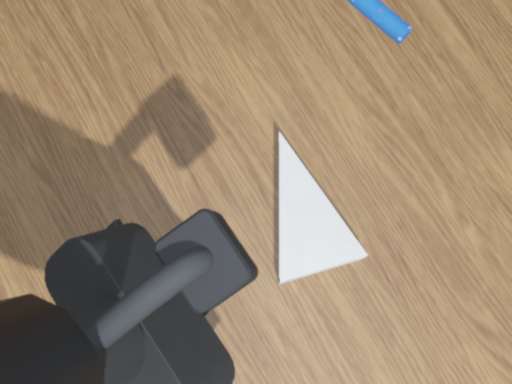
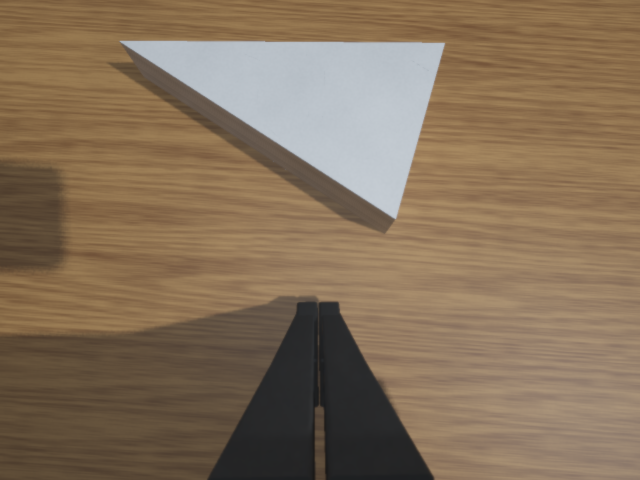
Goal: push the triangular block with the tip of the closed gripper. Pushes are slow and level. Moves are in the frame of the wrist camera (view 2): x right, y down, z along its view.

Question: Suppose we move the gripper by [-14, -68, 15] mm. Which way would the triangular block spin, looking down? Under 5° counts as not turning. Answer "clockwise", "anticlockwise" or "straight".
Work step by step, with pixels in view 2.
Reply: The push goes from [318, 322] to [279, 122].
In view 2, it goes mostly up.
The center of mass is at [317, 112]. Projected to the push's height, it's at [317, 120].
The push's line passes left of the center of mass.
Pushing up, left of the center of mass, turns it clockwise.
Answer: clockwise

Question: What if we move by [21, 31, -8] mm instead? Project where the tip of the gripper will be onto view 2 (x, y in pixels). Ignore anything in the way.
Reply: [388, 433]
